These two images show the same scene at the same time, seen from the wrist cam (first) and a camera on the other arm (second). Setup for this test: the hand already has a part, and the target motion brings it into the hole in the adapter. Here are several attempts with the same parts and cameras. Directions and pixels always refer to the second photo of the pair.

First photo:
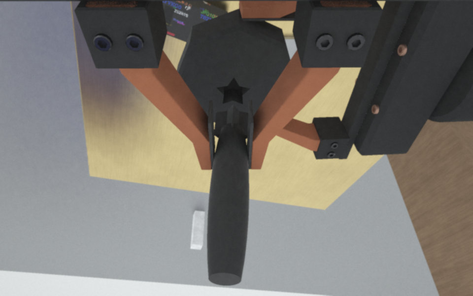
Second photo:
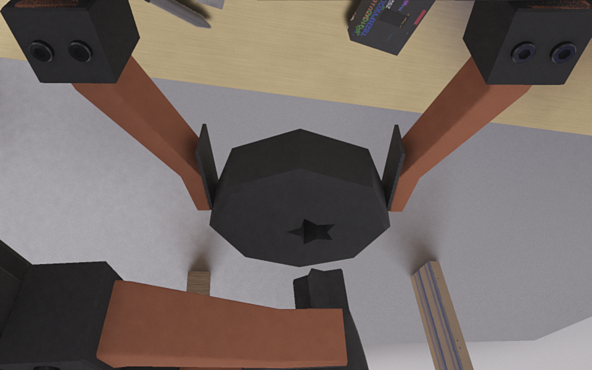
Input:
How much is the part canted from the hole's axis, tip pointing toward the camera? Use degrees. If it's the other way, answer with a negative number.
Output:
3.0
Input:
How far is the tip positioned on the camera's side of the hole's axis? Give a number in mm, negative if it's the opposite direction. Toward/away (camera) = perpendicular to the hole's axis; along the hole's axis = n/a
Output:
-0.1
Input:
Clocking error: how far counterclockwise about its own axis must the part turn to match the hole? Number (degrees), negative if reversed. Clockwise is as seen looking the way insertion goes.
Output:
-2.1
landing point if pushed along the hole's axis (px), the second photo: (318, 232)

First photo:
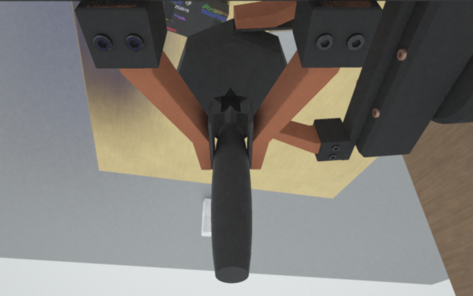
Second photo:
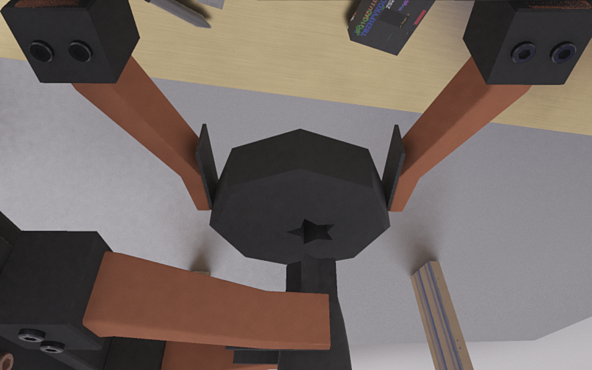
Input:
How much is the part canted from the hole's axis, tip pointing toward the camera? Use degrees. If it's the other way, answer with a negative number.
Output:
0.0
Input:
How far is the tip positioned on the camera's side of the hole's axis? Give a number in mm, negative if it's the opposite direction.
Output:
0.0
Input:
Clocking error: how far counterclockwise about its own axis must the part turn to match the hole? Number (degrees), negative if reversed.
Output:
0.0
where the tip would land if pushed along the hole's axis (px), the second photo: (312, 232)
